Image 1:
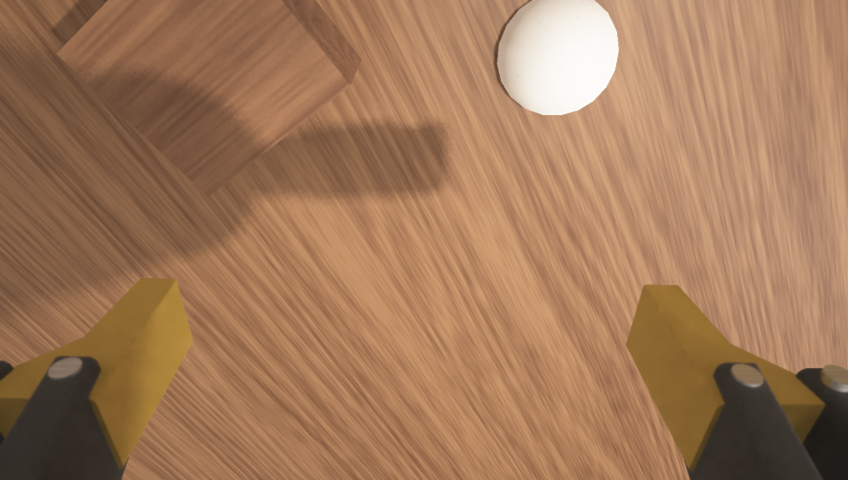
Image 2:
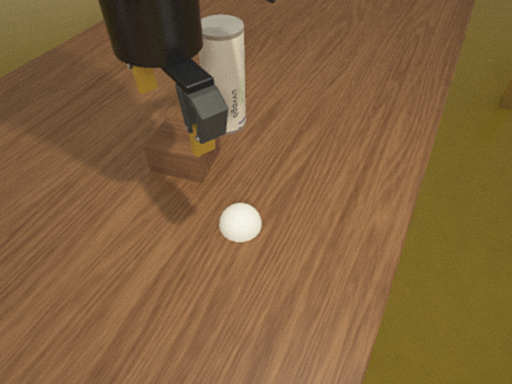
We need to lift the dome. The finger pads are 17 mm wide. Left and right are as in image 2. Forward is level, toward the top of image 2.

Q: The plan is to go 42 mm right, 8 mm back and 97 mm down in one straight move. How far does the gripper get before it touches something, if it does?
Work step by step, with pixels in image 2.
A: Path of the gripper's tip: (173, 117) to (226, 197)
Height above the table: 120 mm to 23 mm
After 90 mm, a finger hits the block at (199, 152).
Answer: About 90 mm
